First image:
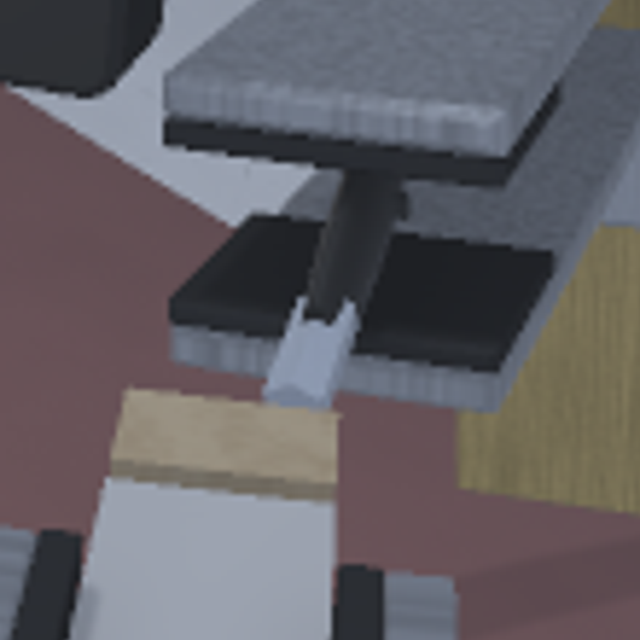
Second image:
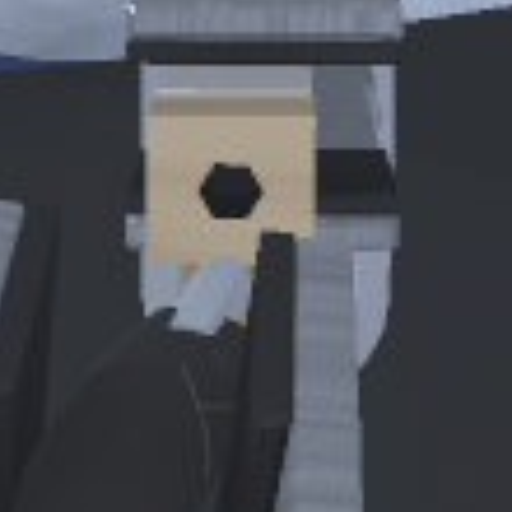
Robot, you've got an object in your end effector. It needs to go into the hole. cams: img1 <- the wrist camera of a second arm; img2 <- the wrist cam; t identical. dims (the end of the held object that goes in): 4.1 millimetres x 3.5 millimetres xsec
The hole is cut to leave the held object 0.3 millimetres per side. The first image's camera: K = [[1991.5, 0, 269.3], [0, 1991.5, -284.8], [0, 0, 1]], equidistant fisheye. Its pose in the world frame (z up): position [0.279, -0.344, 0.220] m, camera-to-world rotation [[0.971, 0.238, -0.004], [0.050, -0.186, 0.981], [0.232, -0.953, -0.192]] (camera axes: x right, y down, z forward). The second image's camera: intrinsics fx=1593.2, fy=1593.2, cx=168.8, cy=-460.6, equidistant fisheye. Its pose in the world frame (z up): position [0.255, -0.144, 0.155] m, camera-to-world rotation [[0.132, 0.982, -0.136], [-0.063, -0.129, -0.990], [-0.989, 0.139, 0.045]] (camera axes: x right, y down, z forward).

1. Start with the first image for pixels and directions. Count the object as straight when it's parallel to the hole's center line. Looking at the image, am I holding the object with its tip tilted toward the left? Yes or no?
Yes

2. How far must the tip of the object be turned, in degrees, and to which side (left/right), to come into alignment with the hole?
10 degrees, right

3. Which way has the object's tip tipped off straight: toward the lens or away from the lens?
Away from the lens, by 12°.

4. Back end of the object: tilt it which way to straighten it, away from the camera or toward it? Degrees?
Away from the camera, 12°

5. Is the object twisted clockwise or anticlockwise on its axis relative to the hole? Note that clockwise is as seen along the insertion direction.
clockwise

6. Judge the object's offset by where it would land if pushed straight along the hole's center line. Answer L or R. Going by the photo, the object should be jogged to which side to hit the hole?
L

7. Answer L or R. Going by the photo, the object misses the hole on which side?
R
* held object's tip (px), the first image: (293, 409)
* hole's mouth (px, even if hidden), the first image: (222, 492)
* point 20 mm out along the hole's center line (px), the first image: (246, 317)
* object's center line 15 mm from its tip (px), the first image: (349, 255)
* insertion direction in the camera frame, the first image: [-0.05, 0.19, -0.98]
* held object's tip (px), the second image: (225, 279)
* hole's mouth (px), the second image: (230, 191)
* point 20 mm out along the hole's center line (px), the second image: (220, 284)
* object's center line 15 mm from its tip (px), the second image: (159, 401)
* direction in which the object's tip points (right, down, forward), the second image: [0.28, -0.05, 0.96]
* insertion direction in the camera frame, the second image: [0.07, 0.13, 0.99]
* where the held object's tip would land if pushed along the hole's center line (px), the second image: (230, 236)
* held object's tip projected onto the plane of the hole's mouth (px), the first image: (285, 499)

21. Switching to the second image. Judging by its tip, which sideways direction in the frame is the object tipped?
Right

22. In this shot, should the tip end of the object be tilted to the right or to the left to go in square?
It should be tilted to the left.
